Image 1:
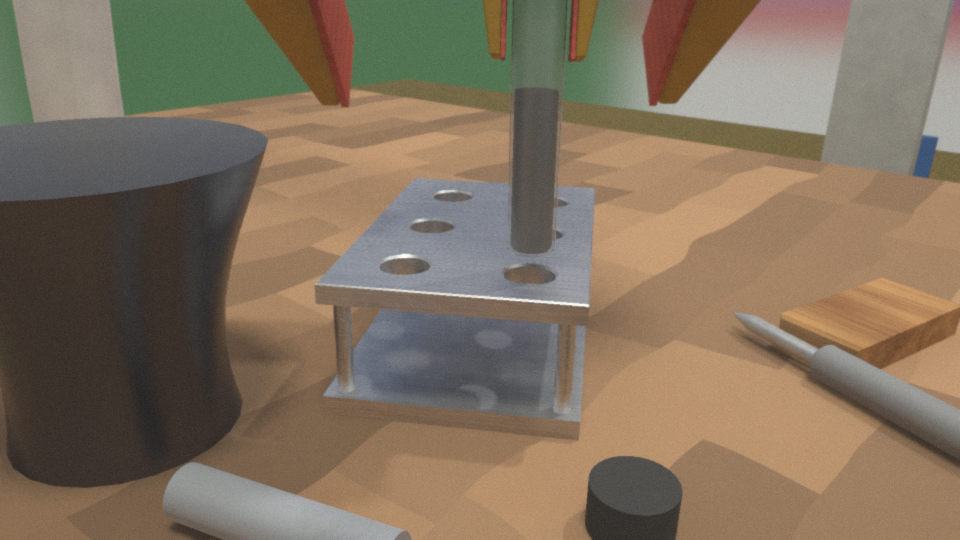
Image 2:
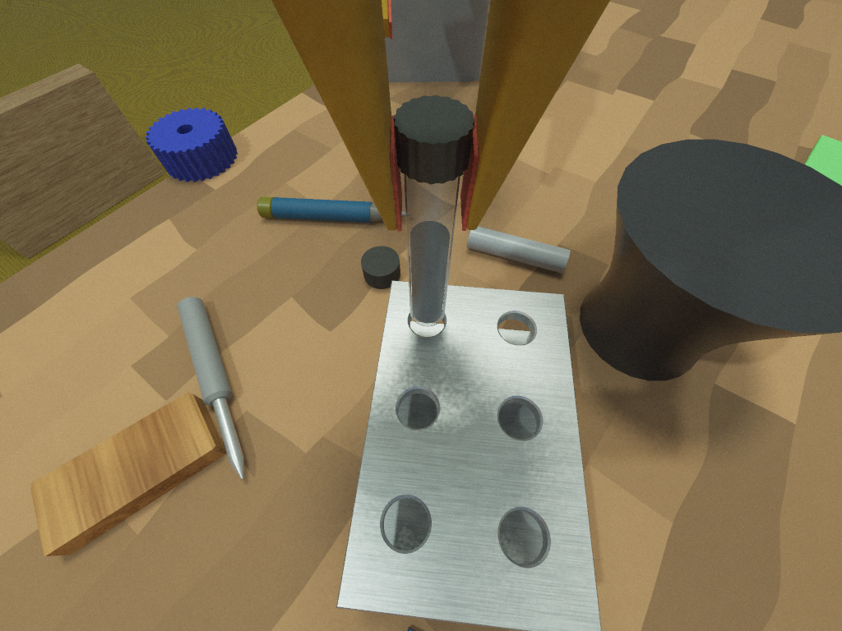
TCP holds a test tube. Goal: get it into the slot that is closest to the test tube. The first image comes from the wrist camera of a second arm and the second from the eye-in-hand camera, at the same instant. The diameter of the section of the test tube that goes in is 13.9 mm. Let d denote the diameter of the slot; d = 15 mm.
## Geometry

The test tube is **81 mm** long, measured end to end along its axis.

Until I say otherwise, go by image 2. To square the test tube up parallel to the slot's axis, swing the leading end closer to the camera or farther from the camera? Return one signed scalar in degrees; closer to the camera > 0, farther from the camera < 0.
0
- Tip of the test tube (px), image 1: (530, 250)
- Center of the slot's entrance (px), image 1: (529, 273)
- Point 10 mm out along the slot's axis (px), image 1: (531, 241)
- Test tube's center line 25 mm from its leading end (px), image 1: (534, 164)
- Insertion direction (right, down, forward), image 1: [-0.02, 0.93, 0.37]
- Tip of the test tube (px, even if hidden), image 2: (427, 312)
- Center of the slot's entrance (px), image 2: (427, 320)
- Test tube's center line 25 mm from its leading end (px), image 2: (428, 275)
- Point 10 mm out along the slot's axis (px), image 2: (427, 307)
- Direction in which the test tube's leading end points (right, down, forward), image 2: [-0.01, 0.50, 0.86]
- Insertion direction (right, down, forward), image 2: [0.00, 0.51, 0.86]
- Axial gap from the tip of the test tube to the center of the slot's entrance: 0.70 cm
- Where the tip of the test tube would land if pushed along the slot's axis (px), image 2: (427, 321)
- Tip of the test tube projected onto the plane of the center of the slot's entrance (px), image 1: (529, 272)
